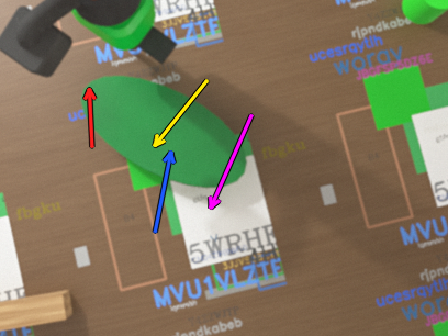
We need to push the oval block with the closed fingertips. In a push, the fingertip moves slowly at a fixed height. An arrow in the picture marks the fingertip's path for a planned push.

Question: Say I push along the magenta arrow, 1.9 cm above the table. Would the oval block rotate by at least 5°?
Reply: Yes
